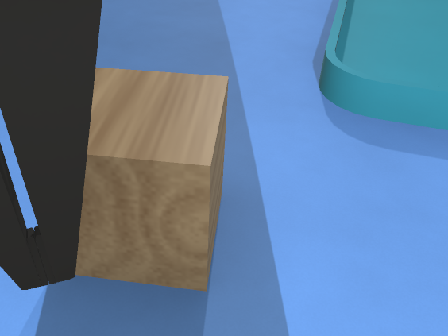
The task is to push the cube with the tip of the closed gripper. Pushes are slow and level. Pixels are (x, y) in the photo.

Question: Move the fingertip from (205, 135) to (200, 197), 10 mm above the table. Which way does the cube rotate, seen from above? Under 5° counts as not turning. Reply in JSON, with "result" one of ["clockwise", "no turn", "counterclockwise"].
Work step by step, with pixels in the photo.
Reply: In the photo, it goes mostly down.
The center of mass is at (142, 174). Projected to the push's height, it's at (146, 210).
The push's line passes right of the center of mass.
Pushing down, right of the center of mass, turns it clockwise.
Answer: {"result": "clockwise"}
